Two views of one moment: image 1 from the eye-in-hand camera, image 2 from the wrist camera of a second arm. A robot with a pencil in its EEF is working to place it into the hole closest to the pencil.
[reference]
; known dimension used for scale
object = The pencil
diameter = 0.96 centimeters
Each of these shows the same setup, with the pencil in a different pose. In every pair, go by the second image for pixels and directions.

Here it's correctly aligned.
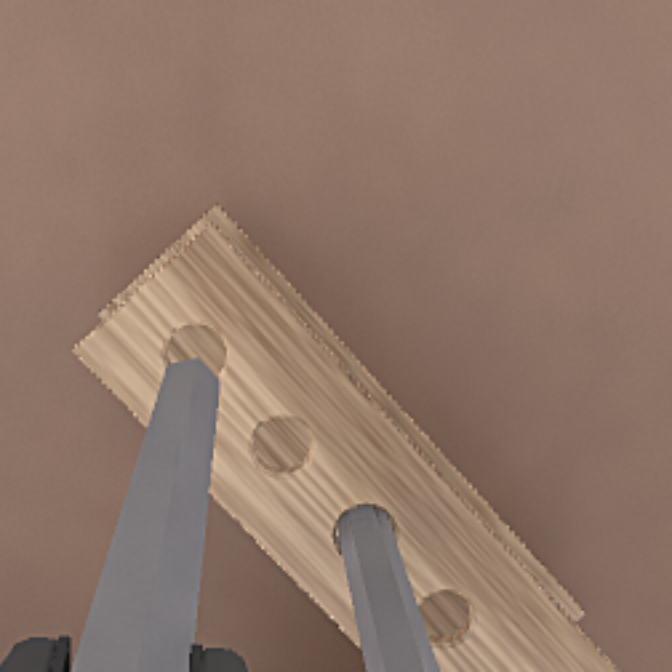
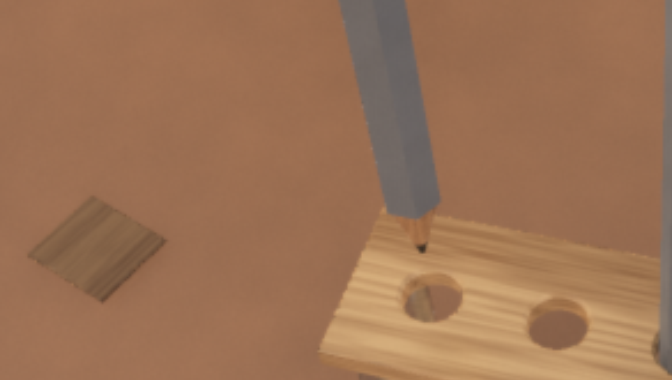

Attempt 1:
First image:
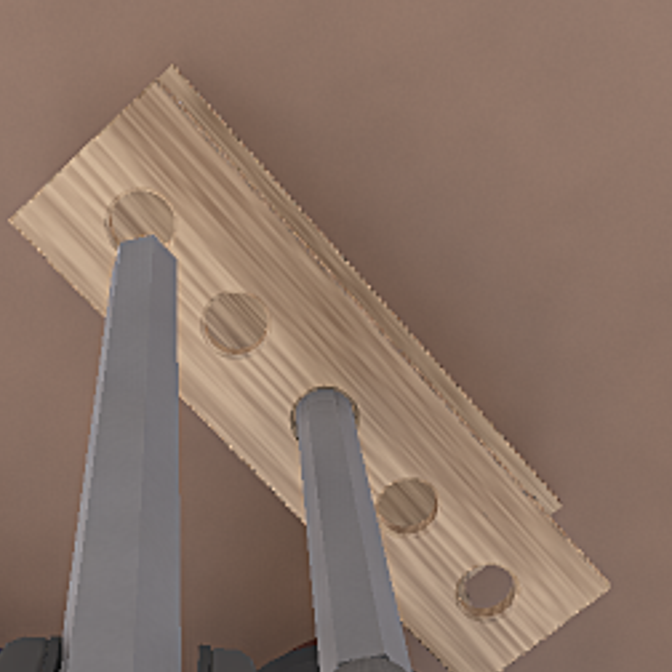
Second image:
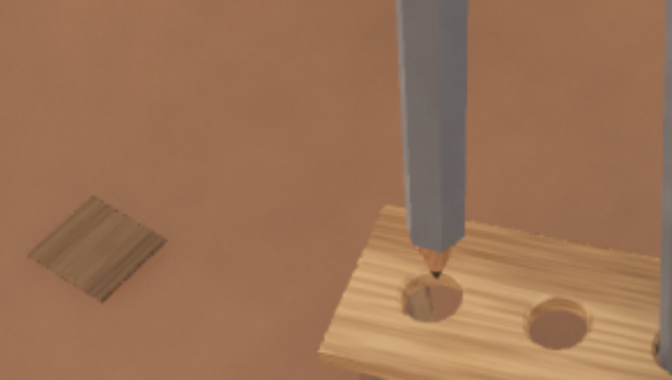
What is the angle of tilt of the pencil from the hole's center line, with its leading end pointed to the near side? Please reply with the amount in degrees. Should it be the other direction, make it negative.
-5

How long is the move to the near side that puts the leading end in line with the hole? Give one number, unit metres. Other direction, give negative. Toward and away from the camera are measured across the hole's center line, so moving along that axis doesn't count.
-0.001
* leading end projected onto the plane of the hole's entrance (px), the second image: [440, 295]
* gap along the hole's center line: 0.006 m

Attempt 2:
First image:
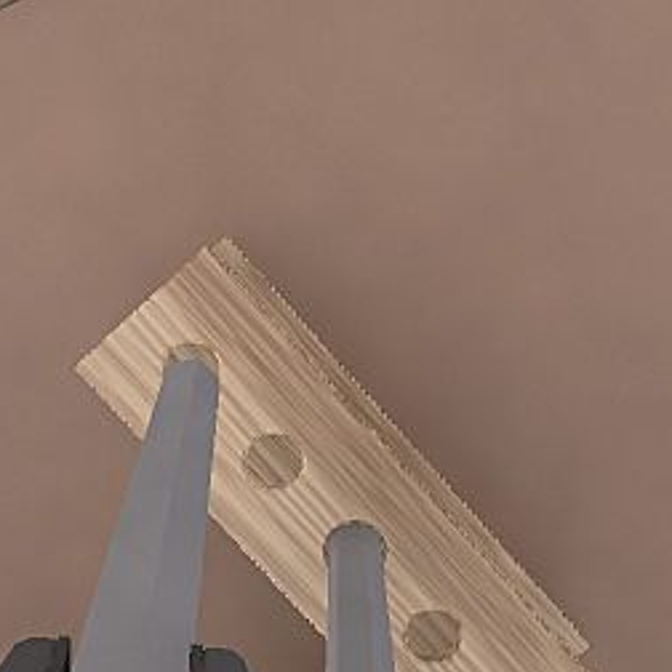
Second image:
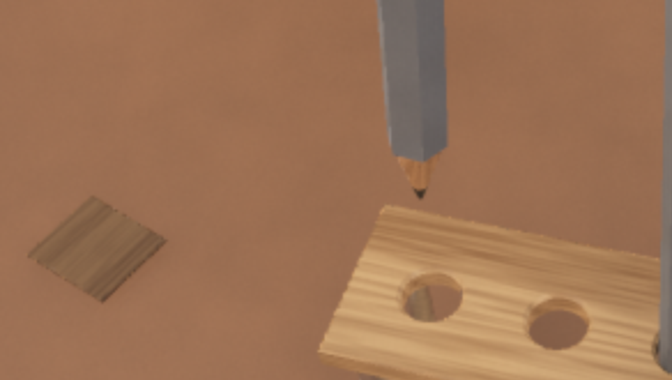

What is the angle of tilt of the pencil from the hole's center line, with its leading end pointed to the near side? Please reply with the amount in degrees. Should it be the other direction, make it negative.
-2

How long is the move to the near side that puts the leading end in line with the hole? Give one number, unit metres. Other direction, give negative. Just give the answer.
0.004
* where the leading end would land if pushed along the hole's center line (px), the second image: [435, 272]
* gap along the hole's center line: 0.020 m

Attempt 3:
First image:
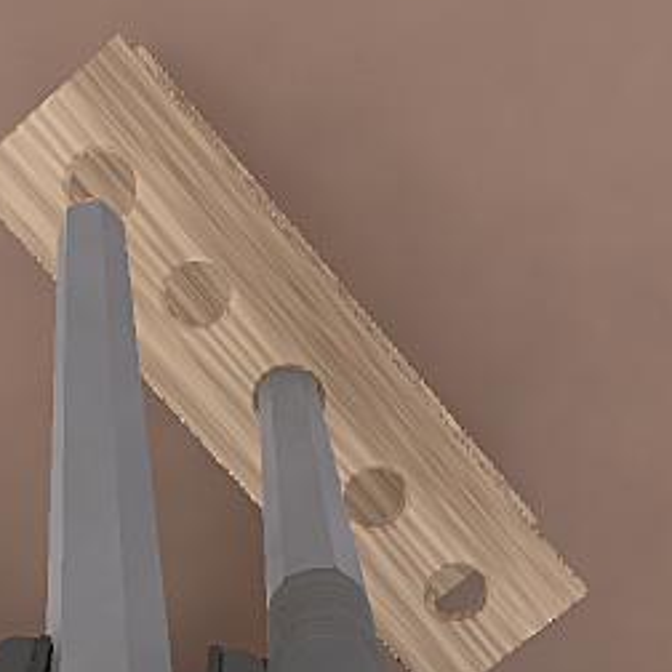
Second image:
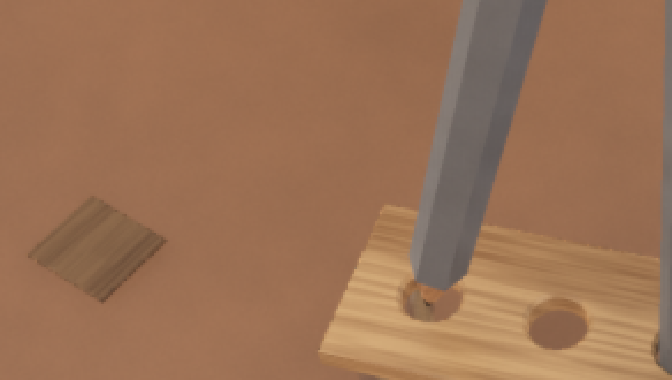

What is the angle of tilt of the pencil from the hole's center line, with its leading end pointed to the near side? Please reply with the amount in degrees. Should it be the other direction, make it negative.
-11

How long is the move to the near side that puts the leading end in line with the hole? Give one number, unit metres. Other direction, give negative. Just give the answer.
-0.003
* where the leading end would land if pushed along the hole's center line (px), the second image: [428, 307]
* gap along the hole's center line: 0.001 m
